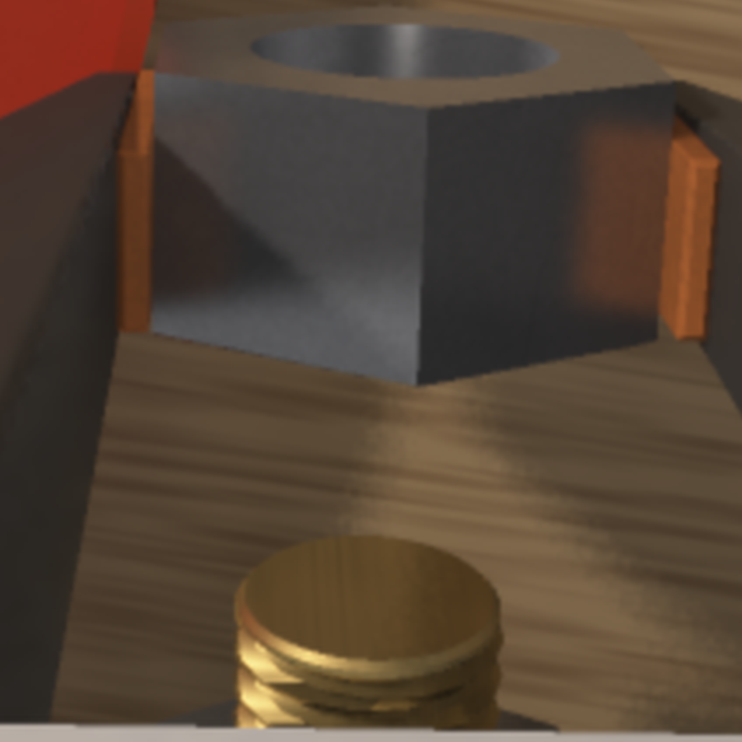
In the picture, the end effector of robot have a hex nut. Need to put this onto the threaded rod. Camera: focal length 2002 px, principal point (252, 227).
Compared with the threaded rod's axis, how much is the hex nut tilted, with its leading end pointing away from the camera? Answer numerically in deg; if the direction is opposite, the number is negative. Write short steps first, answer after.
If it were straight, the hex nut would be seen about 69° from end-on
It's seen about 73° from end-on
Its back end leans 73 - 69 = 4° away from the camera, so its leading end points toward the camera
=> -4
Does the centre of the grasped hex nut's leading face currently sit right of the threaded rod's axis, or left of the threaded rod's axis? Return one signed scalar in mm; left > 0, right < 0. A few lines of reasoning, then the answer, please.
Leading end at (394, 296), threaded rod at (368, 594)
Gap along the axis ≈ 28.5 mm
Pushed straight on, it lands at (384, 605)
Its miss has a component of 15.8 px right
Scale that way ≈ 11.56 px/mm
Offset = 15.8 / 11.56 = 1.4 mm
=> -1.4
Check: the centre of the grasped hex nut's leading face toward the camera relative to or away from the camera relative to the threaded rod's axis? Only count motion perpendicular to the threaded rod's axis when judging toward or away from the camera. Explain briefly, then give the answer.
Leading end at (394, 296), threaded rod at (368, 594)
Gap along the axis ≈ 28.5 mm
Pushed straight on, it lands at (384, 605)
Its miss has a component of 9.9 px toward the camera
Scale that way ≈ 5.8 px/mm
Offset = 9.9 / 5.8 = 1.7 mm
=> Toward
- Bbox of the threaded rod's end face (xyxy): [245, 535, 494, 660]
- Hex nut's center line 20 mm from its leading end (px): (403, 54)
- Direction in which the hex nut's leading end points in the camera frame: [-0.02, 0.96, 0.26]
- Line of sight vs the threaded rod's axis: 61°
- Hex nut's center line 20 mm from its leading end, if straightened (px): (402, 58)
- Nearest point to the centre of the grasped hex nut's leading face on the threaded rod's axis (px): (378, 288)
